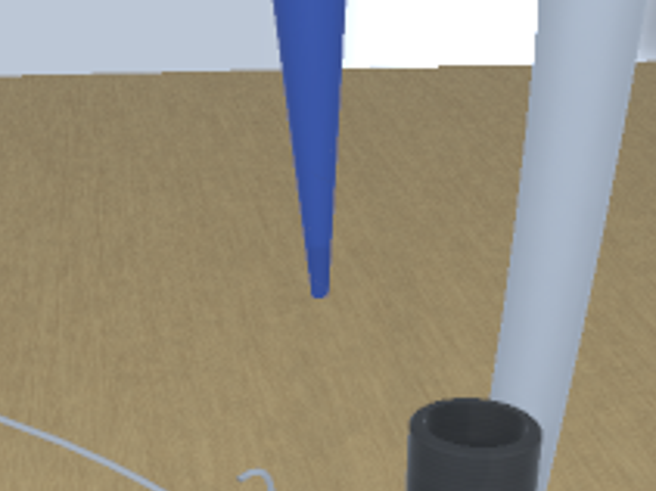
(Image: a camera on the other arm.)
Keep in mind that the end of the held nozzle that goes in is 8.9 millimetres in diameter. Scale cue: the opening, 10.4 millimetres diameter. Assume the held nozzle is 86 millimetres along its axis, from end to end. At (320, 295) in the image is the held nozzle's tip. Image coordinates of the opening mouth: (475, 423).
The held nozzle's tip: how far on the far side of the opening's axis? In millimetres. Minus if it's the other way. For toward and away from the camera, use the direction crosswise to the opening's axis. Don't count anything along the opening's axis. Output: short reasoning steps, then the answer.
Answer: Tip at (320, 295), opening at (475, 423)
Gap along the axis ≈ 10.9 mm
Pushed straight in, it lands at (319, 390)
Its miss has a component of 26.5 px to the far side
Scale that way ≈ 4.04 px/mm
Offset = 26.5 / 4.04 = 6.6 mm
Final answer: 6.6

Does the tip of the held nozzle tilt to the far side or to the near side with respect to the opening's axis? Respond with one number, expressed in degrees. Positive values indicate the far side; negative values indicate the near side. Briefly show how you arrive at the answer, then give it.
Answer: Tip at (320, 295)
20 mm back along its center line: (312, 96)
If it were straight, that would be at (320, 96)
The difference has a component of 0.2 px to the near side
At about 1.53 px/mm, that's 0.2 / 1.53 = 0.1 mm
Its tail end leans asin(0.1 / 20) = 0° that way
Final answer: 0

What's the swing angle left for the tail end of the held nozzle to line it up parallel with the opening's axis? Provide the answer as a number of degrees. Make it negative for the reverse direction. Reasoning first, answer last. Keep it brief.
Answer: Tip at (320, 295)
20 mm back along its center line: (312, 96)
If it were straight, that would be at (320, 96)
The difference has a component of 7.7 px left
At about 10.41 px/mm, that's 7.7 / 10.41 = 0.7 mm
Its tail end leans asin(0.7 / 20) = 2° that way, so its tip points right
Final answer: -2

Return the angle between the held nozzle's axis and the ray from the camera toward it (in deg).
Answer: 72°

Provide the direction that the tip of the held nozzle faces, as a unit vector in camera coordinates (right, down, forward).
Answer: [0.04, 0.92, 0.38]

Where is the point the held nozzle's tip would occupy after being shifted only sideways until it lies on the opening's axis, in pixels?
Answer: (482, 321)
